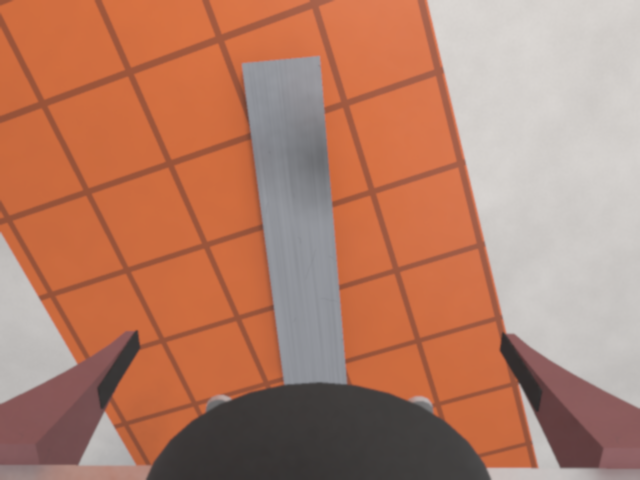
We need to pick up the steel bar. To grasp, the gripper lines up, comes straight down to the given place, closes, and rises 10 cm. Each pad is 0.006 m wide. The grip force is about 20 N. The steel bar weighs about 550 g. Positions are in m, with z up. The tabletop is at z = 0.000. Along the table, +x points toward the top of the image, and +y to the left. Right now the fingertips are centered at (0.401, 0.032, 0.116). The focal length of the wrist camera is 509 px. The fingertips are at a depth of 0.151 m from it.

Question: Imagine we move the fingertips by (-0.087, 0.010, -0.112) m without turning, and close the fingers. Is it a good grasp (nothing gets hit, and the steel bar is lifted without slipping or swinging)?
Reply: No.

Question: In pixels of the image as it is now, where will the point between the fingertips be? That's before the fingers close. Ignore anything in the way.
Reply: (302, 369)

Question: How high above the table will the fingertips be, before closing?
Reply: 0.004 m

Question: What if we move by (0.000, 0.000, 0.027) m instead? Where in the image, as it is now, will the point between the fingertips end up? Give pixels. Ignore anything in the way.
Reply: (319, 396)

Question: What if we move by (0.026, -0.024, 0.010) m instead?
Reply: (412, 273)

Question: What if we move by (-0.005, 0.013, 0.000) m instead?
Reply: (275, 353)

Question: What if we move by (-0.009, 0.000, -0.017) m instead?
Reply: (320, 336)

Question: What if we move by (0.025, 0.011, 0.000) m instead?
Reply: (281, 262)

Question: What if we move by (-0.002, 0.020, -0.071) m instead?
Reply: (273, 255)
